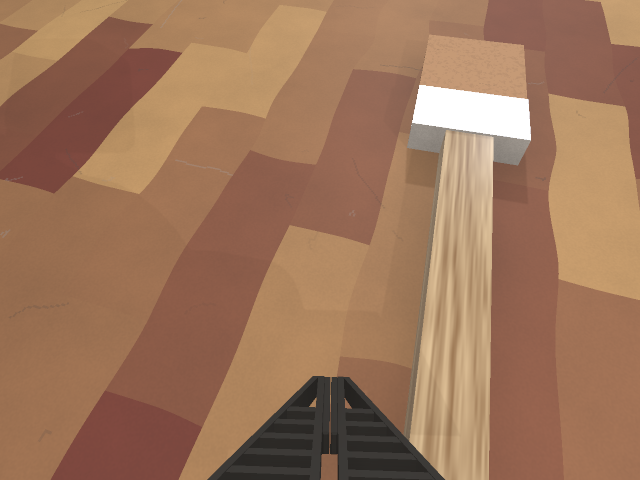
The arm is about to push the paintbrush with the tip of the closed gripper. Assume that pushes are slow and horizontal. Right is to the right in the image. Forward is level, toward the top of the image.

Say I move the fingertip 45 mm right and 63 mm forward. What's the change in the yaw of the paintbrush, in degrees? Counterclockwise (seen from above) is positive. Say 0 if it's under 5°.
11
